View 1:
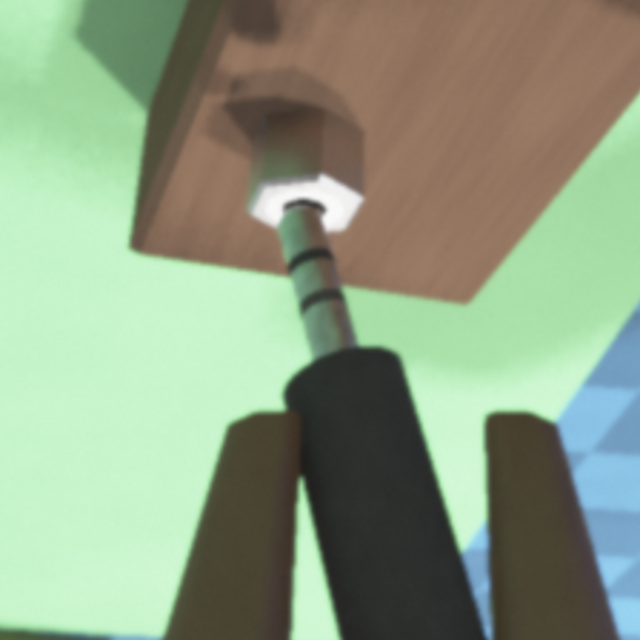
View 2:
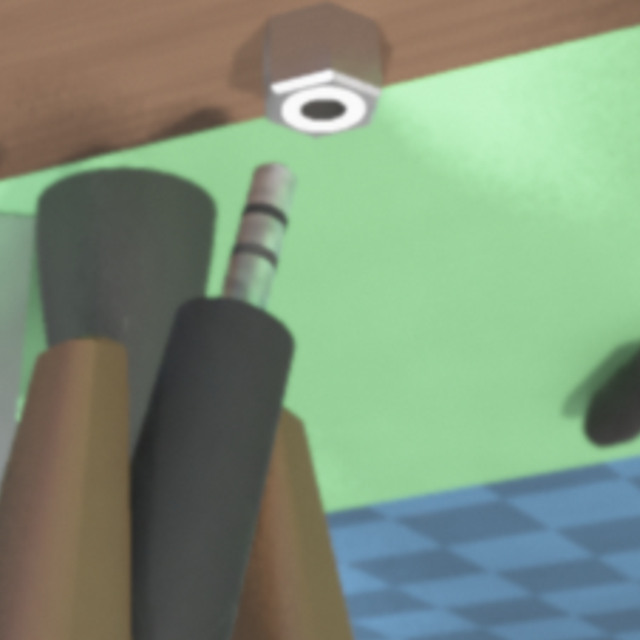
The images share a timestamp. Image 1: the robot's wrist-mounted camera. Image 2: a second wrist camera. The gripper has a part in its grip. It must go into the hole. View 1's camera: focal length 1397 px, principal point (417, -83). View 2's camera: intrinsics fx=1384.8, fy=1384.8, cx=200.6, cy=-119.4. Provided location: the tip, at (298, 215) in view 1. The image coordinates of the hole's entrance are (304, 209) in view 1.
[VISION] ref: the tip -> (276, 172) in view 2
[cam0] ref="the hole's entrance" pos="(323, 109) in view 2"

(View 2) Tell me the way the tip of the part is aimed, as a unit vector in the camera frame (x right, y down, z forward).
[0.25, -0.64, 0.72]
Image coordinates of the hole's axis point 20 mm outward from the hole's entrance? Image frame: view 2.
(338, 370)
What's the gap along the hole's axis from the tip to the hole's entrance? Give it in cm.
0.34 cm
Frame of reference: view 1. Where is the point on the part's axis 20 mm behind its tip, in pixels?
(365, 462)
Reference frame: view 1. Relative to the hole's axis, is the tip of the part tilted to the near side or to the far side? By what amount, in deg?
6° to the far side
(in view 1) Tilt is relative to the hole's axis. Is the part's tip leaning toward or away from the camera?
It's leaning away from the camera.
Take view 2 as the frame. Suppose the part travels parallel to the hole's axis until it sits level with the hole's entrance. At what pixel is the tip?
(275, 132)
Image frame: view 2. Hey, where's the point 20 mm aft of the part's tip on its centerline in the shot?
(213, 413)
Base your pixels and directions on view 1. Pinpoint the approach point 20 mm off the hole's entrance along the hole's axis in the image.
(291, 459)
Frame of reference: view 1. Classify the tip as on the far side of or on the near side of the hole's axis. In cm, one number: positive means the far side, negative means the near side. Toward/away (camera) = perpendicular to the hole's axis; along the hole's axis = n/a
-0.50
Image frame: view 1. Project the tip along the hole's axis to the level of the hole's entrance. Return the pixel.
(300, 176)
